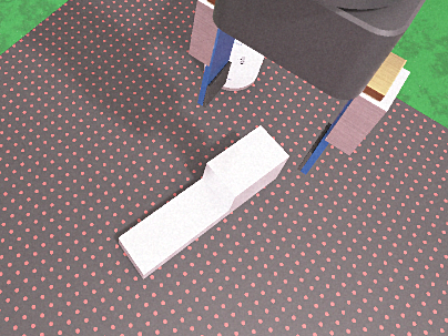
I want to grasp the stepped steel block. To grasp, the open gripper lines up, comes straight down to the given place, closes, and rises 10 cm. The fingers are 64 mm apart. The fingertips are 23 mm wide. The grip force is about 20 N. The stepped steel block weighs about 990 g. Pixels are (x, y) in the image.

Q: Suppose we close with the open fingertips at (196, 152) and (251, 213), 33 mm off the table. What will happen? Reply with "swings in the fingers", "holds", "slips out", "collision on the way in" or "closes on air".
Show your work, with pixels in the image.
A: Way in: clear.
The fingers overlap it by 12 mm from their tips.
Width at the pads: 33 mm
Once gripped, the pads press on it head-on.
Weight: about 990 g
Center of mass: (221, 188), 0 mm horizontally from the middle of where it's gripped
The pads can hold that.
Answer: holds
